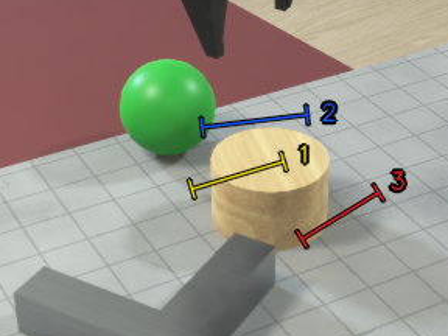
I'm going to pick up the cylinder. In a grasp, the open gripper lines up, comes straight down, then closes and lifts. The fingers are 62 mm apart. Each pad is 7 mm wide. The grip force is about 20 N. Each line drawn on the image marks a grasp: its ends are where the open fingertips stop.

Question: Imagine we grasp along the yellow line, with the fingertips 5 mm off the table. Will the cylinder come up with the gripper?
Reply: No.
